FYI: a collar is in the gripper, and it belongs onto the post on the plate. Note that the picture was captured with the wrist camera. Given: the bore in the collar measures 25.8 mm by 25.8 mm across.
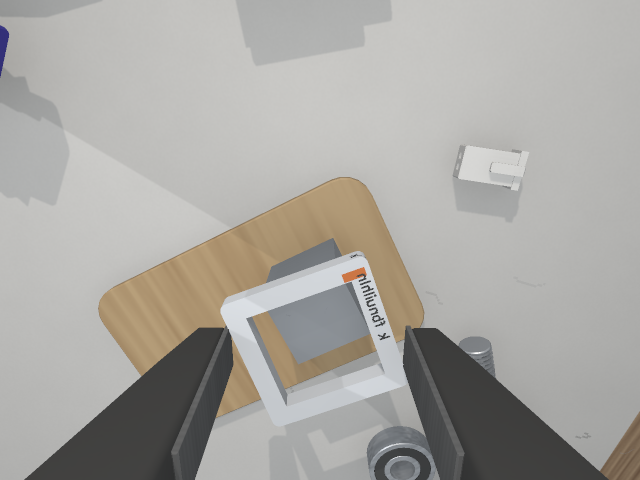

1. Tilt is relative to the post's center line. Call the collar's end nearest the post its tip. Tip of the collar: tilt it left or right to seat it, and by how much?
Right by 2°
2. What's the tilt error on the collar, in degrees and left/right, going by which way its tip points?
2° left
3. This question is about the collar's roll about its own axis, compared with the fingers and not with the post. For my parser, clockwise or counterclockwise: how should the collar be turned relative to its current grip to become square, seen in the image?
clockwise
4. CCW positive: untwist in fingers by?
-20°
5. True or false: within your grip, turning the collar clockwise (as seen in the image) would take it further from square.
False
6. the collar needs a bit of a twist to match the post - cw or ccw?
ccw
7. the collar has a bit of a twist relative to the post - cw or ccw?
cw
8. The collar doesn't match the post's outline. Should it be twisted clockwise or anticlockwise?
anticlockwise
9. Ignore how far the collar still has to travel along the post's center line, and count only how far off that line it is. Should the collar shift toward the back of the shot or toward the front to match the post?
Toward the front
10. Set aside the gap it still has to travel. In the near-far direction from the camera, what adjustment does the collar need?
Move it nearer the camera.
